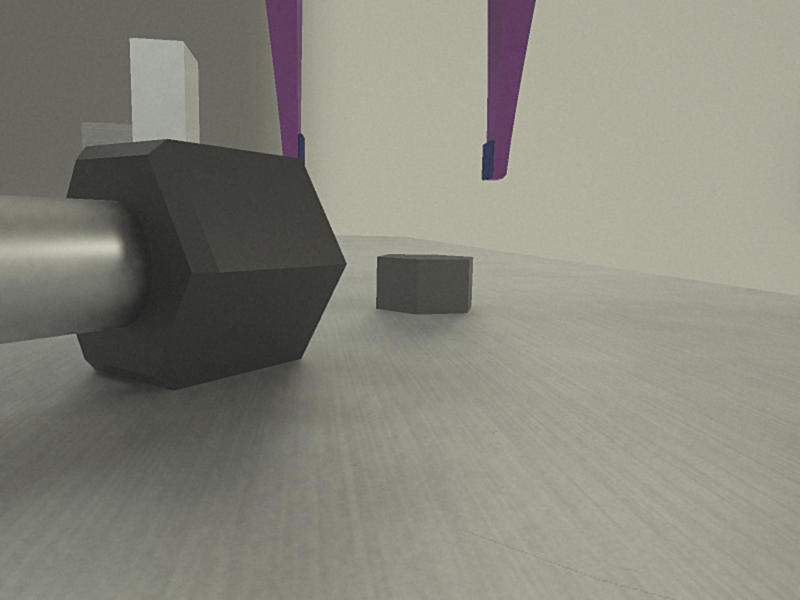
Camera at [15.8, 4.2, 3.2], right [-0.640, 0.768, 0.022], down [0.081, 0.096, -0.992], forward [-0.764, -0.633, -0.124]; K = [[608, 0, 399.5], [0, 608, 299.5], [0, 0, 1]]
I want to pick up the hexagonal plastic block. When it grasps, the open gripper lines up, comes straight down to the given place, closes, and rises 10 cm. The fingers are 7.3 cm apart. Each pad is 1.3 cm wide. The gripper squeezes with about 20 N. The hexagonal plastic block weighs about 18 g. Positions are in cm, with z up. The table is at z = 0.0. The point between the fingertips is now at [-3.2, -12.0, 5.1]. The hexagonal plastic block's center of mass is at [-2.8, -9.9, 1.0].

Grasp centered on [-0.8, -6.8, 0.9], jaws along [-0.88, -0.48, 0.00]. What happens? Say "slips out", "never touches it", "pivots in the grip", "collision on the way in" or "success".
collision on the way in
